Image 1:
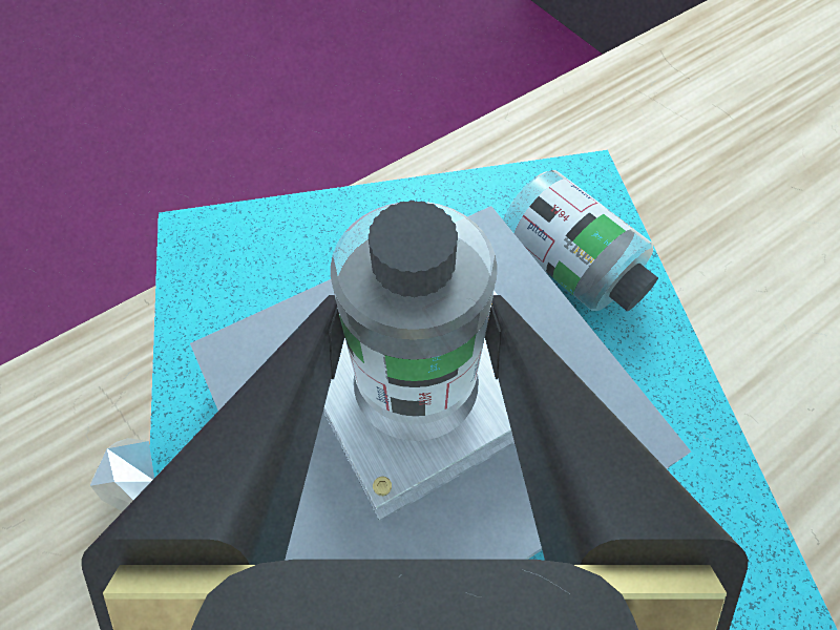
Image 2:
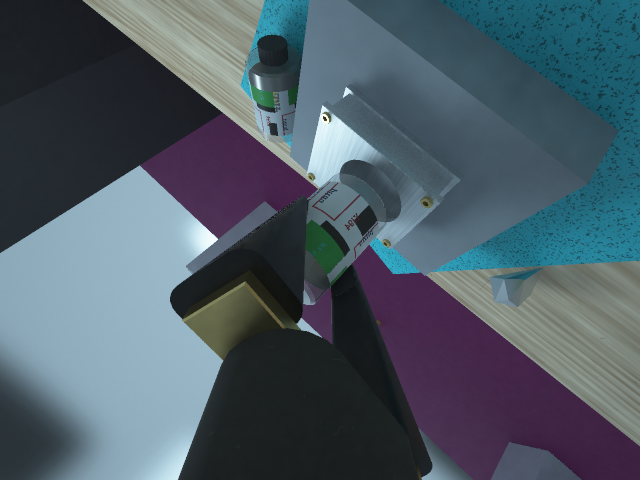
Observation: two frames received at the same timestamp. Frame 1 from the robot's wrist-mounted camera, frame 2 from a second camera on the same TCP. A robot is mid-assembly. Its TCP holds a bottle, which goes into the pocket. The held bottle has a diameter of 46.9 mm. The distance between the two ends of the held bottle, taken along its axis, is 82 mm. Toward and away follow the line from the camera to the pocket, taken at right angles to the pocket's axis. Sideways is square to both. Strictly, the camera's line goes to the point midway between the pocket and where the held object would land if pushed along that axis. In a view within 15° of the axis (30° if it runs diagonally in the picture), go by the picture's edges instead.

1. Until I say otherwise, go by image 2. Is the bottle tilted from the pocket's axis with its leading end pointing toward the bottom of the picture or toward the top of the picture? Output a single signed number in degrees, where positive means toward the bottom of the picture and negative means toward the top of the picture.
-0.6

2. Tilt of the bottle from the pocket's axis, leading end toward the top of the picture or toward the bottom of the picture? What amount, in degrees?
0.6 deg up

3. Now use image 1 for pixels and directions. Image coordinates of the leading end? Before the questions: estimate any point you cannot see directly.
(415, 367)

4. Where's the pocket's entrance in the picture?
(416, 380)

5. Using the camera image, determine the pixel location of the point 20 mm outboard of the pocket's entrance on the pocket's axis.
(416, 358)

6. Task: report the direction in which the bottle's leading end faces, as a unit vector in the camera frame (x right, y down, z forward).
[0.01, 0.49, 0.87]

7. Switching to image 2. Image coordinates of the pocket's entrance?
(368, 192)

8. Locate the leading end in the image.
(358, 202)

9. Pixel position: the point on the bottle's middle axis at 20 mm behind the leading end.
(338, 221)

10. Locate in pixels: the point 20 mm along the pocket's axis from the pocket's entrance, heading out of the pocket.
(349, 211)

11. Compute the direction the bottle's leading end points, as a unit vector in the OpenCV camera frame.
[0.66, -0.65, 0.38]

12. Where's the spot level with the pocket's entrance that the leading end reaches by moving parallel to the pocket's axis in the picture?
(367, 192)

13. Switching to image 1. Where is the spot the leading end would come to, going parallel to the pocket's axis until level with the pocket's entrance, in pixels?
(415, 377)

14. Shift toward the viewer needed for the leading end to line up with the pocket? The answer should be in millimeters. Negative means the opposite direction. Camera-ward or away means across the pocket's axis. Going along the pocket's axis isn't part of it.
0.9

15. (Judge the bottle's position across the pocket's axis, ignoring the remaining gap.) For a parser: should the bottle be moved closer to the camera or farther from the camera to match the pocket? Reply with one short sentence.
It should be moved closer to the camera.

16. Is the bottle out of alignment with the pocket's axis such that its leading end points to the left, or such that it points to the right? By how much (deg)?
0.7 deg right

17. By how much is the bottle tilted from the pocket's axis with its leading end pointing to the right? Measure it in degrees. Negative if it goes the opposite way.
0.7
